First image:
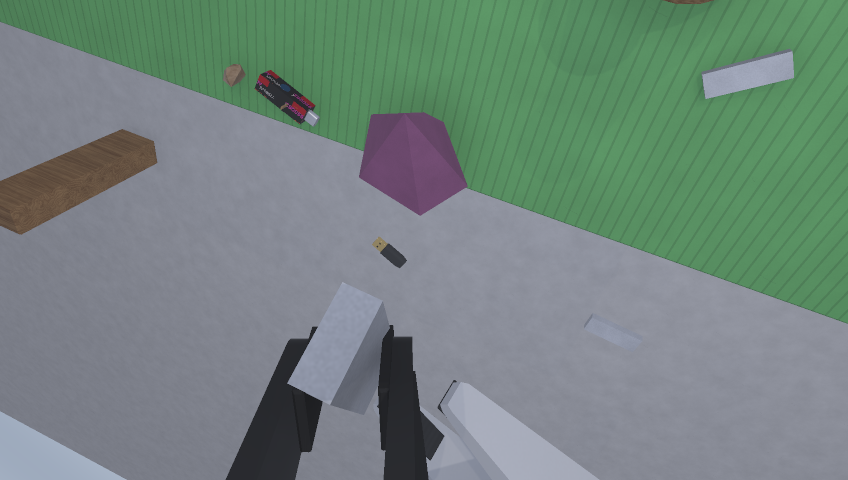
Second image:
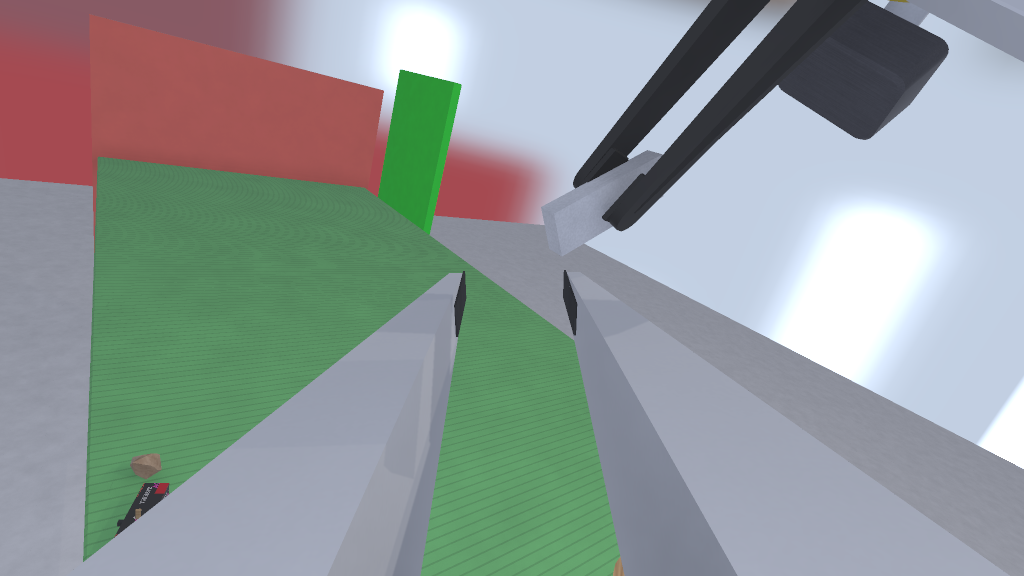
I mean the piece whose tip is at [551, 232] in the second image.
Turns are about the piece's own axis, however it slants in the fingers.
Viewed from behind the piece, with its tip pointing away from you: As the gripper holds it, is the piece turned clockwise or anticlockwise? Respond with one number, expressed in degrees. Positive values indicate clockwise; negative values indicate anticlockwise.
26
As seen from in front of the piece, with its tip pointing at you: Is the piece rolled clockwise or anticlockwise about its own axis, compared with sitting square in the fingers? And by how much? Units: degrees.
26° anticlockwise
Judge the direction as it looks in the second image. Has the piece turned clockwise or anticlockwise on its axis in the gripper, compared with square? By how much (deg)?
26° anticlockwise
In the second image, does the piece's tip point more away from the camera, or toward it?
Toward
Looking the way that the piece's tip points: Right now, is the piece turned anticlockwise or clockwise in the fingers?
Clockwise
